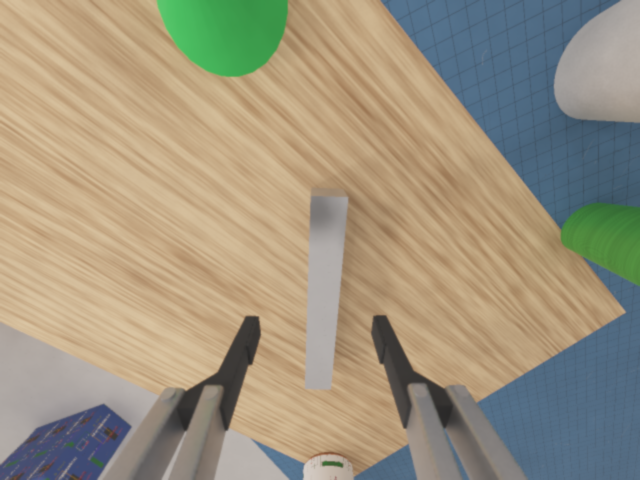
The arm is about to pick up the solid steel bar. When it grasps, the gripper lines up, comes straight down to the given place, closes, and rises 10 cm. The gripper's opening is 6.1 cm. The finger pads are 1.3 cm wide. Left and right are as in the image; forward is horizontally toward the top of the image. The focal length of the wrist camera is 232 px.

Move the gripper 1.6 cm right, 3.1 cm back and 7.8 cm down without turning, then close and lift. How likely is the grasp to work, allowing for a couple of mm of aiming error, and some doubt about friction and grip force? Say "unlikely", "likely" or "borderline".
likely

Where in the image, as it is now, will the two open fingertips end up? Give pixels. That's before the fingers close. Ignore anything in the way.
[300, 290] and [367, 290]

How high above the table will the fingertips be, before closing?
0.3 cm

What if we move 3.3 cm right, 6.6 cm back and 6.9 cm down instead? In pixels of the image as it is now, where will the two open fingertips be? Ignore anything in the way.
[319, 327] and [384, 327]

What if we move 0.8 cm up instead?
[256, 336] and [375, 336]

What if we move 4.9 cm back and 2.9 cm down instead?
[275, 349] and [357, 348]

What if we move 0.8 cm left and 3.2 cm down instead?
[259, 291] and [349, 291]
